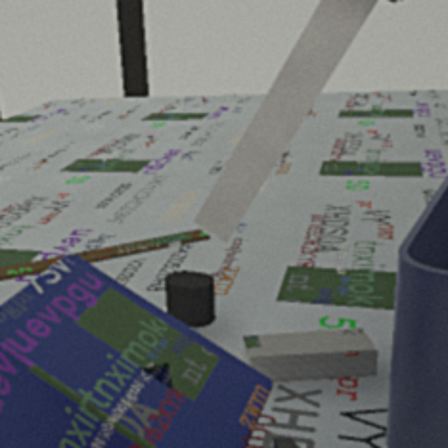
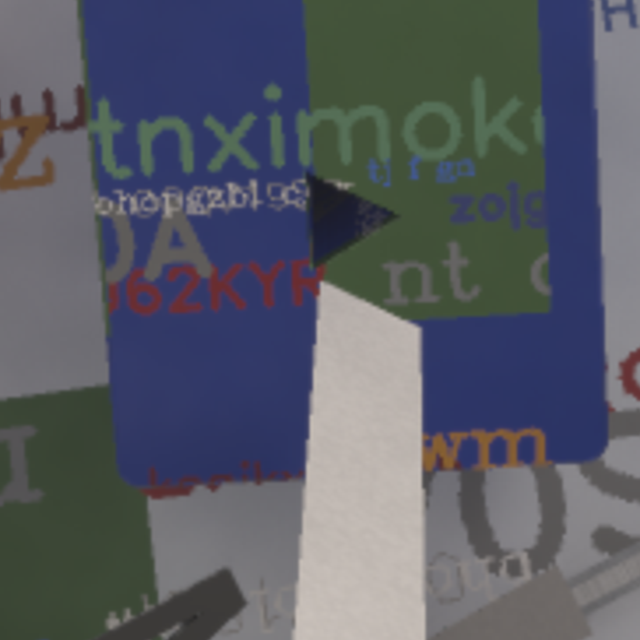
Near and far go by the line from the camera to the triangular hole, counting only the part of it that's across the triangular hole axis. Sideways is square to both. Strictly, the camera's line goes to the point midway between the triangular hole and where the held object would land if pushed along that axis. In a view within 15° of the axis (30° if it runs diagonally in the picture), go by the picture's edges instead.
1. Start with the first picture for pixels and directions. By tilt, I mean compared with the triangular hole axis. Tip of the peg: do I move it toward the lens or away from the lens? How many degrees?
Toward the lens, 2°
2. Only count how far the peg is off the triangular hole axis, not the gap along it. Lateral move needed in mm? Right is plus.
6.8 mm
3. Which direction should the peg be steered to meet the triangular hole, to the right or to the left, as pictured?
It should be steered to the right.
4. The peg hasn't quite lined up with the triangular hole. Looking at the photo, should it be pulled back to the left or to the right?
It should be pulled back to the right.
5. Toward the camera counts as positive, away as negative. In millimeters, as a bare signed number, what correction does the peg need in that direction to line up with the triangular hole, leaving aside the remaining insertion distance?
2.2
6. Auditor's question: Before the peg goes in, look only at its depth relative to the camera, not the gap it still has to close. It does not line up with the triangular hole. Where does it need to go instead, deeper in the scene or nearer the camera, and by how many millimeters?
Nearer the camera, 2.2 mm
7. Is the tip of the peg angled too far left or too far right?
Too far left
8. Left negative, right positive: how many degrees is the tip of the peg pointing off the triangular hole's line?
-2°
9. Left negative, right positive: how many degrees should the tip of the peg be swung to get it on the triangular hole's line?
2°
